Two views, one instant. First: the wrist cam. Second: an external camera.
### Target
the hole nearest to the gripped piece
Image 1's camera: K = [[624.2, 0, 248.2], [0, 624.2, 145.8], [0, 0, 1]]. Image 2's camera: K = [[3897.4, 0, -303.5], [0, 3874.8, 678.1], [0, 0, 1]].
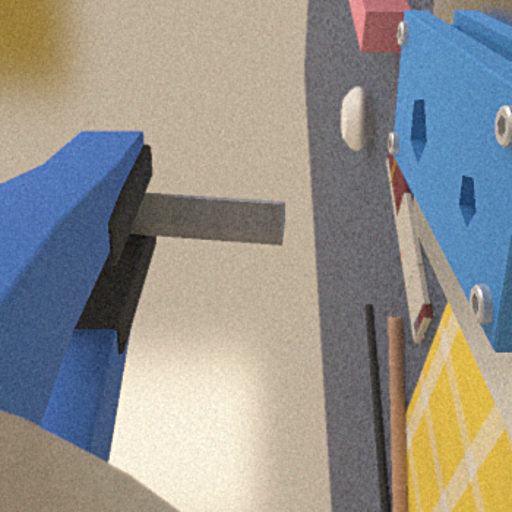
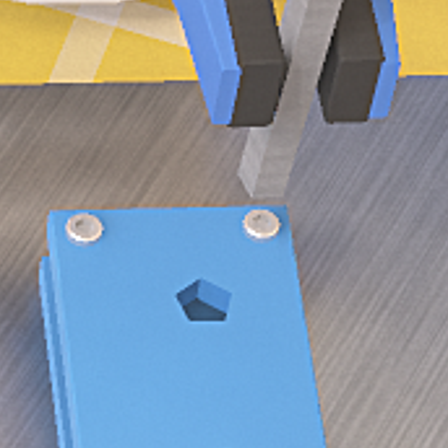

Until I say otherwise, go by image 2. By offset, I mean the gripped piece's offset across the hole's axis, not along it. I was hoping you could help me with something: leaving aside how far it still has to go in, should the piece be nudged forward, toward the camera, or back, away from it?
forward
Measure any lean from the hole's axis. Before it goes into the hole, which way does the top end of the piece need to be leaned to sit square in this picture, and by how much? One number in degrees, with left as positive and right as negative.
2°
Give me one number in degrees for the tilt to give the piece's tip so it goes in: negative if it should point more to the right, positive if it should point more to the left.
-2°
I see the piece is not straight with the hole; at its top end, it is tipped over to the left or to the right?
It is tipped to the right.
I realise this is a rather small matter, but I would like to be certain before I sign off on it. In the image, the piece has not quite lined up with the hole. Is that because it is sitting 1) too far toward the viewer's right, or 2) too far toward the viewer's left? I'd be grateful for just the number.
1
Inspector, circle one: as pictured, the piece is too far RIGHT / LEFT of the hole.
Right
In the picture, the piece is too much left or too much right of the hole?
Too much right
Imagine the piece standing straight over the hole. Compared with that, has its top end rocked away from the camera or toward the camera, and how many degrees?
Toward the camera, 6 degrees.
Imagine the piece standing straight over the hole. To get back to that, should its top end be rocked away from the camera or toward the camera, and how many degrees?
Away from the camera, 6 degrees.
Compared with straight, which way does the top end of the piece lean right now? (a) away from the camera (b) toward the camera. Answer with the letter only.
b
